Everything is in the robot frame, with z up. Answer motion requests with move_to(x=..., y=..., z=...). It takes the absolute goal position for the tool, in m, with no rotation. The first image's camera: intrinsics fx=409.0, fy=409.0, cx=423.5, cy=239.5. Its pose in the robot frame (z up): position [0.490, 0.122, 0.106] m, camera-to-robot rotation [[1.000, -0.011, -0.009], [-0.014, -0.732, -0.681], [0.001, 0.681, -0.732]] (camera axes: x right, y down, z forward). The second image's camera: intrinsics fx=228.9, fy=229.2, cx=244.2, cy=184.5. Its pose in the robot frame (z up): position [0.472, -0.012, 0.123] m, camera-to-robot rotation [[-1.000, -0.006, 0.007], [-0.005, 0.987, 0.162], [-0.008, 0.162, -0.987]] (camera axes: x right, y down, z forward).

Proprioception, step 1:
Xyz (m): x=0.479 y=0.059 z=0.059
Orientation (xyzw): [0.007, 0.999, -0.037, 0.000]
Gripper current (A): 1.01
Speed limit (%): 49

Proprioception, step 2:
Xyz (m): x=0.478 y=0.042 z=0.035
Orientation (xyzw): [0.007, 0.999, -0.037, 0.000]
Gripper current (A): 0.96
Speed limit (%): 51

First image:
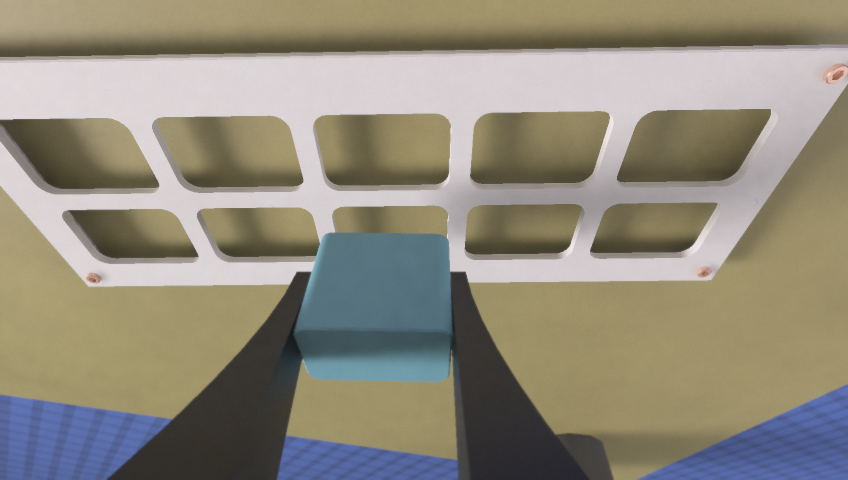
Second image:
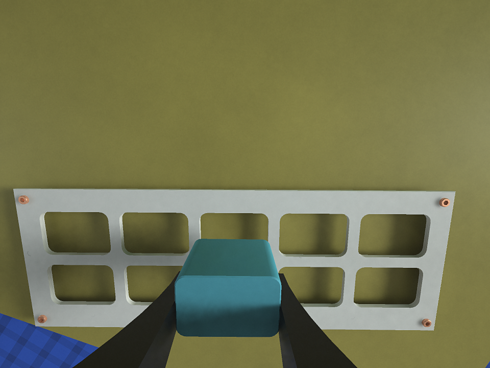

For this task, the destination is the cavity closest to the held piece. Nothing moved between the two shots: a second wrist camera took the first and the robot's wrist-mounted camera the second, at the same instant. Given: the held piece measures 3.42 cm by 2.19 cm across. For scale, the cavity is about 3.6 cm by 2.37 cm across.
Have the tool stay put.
move_to(x=0.478, y=0.042, z=0.035)

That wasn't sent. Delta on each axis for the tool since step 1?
x=-0.001 y=-0.017 z=-0.024

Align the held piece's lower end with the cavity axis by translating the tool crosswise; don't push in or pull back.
move_to(x=0.478, y=0.036, z=0.035)
